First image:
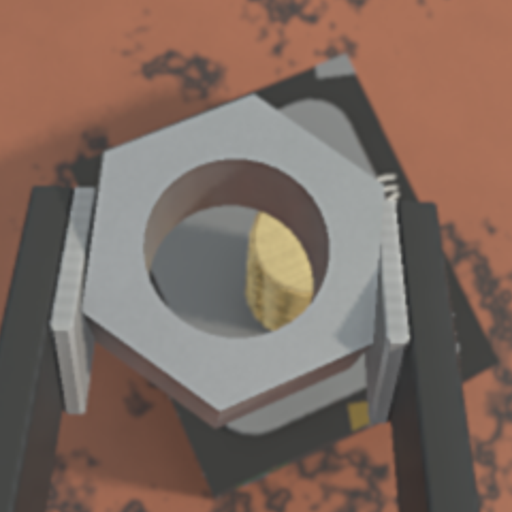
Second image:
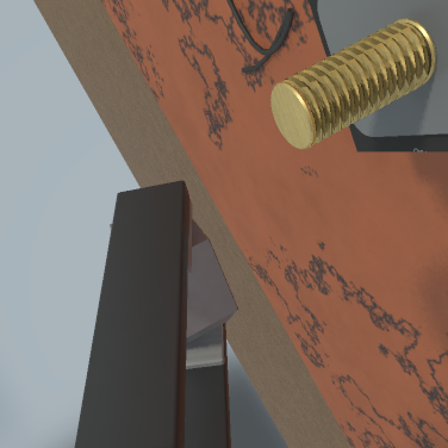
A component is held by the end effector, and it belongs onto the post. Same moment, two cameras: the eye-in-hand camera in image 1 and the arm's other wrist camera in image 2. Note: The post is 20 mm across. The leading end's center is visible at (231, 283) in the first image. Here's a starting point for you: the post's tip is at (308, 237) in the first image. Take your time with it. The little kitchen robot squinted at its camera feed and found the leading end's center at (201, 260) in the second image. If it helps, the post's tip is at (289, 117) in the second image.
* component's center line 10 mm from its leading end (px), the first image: (234, 263)
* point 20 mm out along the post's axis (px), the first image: (319, 203)
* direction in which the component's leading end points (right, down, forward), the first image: [-0.09, 0.24, 0.97]
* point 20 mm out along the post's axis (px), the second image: (228, 150)
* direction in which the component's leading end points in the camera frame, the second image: [0.87, -0.46, 0.18]
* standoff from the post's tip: 42 mm
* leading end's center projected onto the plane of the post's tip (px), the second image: (334, 184)
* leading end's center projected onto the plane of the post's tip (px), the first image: (229, 339)
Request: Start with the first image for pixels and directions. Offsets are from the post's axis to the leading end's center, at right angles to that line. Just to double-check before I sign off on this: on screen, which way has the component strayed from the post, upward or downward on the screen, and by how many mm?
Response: Downward, 18 mm
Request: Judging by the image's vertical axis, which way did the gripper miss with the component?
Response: Down
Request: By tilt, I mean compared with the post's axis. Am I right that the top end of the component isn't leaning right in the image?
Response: No
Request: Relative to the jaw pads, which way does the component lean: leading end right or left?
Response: left
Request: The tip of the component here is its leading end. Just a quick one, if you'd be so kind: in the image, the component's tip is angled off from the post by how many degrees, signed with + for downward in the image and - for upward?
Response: +2°
